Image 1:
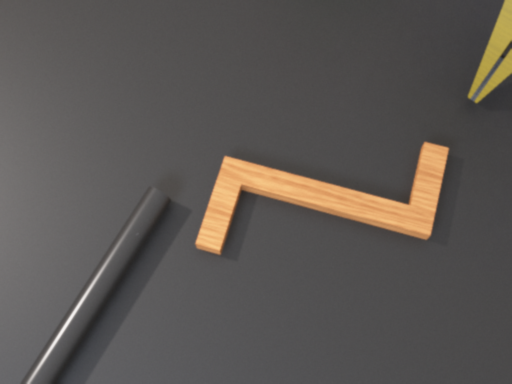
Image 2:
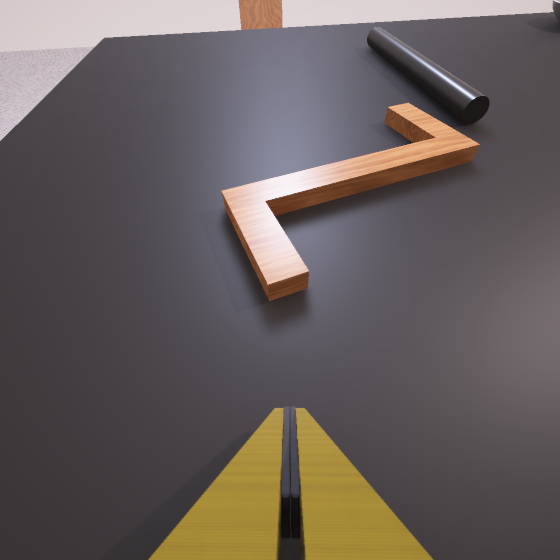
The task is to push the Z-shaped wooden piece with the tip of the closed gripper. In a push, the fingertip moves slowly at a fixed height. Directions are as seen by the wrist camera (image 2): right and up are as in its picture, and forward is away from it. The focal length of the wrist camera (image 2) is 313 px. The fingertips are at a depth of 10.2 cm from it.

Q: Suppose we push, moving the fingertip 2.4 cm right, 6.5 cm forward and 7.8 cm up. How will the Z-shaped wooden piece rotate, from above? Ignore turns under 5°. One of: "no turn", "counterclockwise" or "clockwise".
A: no turn
